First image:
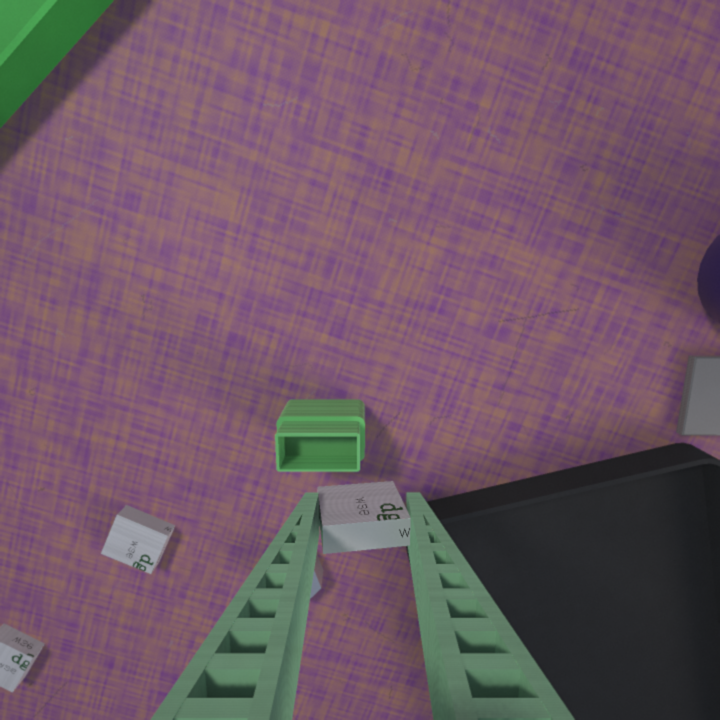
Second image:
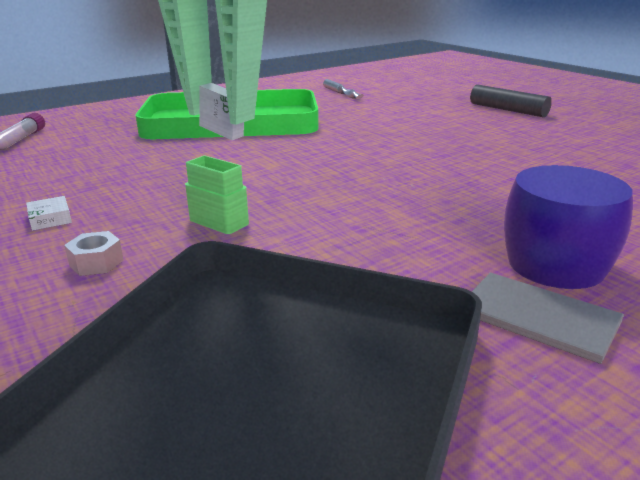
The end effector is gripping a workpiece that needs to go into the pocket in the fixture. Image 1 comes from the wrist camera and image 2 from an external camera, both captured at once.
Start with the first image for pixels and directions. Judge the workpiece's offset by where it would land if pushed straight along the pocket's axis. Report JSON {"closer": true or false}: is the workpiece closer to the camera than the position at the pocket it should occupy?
{"closer": false}

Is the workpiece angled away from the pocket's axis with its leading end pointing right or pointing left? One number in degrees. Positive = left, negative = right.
9

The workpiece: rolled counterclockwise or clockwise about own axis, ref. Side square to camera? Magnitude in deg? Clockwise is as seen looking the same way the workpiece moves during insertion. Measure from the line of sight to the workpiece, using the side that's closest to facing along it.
Clockwise, 14 degrees

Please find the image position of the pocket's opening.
(317, 453)

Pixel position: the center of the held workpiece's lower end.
(355, 496)

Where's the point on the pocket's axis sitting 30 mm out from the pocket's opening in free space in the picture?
(309, 489)

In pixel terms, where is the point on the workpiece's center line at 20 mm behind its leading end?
(365, 528)

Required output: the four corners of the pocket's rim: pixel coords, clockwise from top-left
(277, 436), (356, 436), (356, 469), (279, 469)

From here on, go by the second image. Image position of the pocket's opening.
(213, 163)

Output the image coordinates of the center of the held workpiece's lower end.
(221, 131)

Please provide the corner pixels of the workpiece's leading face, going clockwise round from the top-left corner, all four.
(199, 125), (211, 122), (243, 136), (232, 140)

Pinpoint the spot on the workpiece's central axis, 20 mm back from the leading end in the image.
(222, 97)

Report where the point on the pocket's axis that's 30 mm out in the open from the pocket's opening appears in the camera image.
(208, 115)

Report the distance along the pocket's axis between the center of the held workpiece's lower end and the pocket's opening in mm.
25 mm

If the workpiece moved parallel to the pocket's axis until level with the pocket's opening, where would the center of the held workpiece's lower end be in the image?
(225, 171)

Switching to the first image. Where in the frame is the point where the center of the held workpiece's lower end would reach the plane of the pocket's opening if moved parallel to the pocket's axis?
(356, 465)

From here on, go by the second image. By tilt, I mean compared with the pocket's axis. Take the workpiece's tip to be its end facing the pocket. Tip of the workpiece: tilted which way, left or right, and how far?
6° to the left

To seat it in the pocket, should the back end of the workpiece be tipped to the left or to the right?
left
